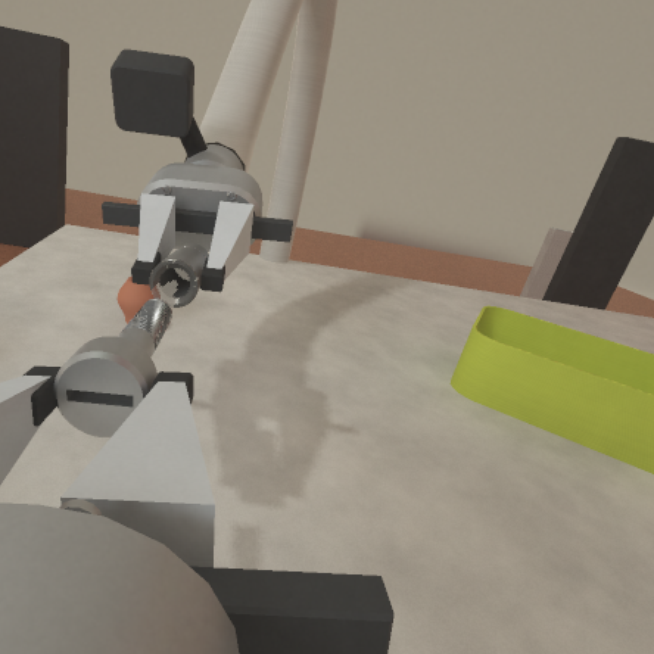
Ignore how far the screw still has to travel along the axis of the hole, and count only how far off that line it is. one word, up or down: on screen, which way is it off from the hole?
down

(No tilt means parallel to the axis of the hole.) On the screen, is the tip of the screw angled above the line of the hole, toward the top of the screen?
Yes

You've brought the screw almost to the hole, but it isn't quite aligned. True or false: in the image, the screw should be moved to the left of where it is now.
False

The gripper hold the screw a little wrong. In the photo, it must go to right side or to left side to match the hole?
Right side
